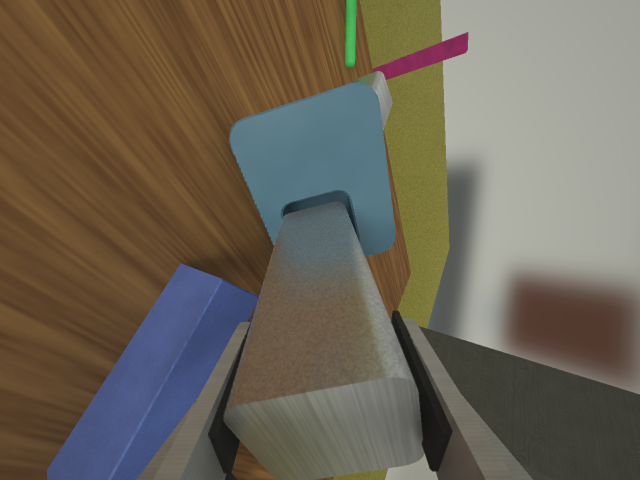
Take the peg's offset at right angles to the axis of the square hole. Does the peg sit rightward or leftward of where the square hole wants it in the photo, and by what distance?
Leftward, 1.3 mm
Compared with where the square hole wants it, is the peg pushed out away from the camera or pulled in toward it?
Pushed out
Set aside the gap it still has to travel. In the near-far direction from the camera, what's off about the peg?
It's too far from the camera.
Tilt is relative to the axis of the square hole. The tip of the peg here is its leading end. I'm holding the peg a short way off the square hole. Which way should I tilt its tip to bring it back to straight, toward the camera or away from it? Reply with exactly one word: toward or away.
toward
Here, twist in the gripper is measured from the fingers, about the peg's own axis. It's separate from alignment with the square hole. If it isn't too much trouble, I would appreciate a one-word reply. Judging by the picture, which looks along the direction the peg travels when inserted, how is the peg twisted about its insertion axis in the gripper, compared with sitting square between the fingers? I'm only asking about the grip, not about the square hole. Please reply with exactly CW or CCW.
CCW
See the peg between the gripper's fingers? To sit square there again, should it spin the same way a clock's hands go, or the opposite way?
It should spin the same way as a clock's hands, by 13°.
